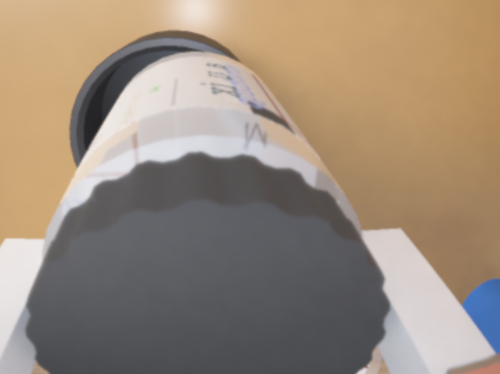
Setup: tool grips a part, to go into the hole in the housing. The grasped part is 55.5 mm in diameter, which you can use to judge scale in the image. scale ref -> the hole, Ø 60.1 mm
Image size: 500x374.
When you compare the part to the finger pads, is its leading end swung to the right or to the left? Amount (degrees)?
Left, 1°
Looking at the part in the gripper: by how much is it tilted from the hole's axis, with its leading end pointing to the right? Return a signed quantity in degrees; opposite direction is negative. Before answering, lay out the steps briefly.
Leading end at (196, 134)
50 mm back along its center line: (200, 217)
If it were straight, that would be at (197, 210)
The difference has a component of 4.3 px to the right
At about 4.67 px/mm, that's 4.3 / 4.67 = 0.9 mm
Its back end leans asin(0.9 / 50) = 1° that way, so its leading end points to the left
So: -1
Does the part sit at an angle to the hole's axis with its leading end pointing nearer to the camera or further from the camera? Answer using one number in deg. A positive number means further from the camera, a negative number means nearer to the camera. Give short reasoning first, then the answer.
Leading end at (196, 134)
50 mm back along its center line: (200, 217)
If it were straight, that would be at (197, 210)
The difference has a component of 6.8 px further from the camera
At about 4.03 px/mm, that's 6.8 / 4.03 = 1.7 mm
Its back end leans asin(1.7 / 50) = 2° that way, so its leading end points nearer to the camera
So: -2
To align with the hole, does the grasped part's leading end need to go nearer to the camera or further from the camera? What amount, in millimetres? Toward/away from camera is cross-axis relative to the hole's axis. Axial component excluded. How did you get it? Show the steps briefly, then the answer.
Leading end at (196, 134), hole at (169, 141)
Gap along the axis ≈ 1.1 mm
Pushed straight in, it lands at (196, 133)
Its miss has a component of 10.3 px nearer to the camera
Scale that way ≈ 2.83 px/mm
Offset = 10.3 / 2.83 = 3.6 mm
So: Further, 3.6 mm
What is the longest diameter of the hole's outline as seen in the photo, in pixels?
176 px
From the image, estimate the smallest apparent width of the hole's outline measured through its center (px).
166 px
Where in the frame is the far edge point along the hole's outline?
(164, 218)
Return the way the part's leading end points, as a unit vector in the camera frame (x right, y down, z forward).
[-0.10, -0.48, 0.87]
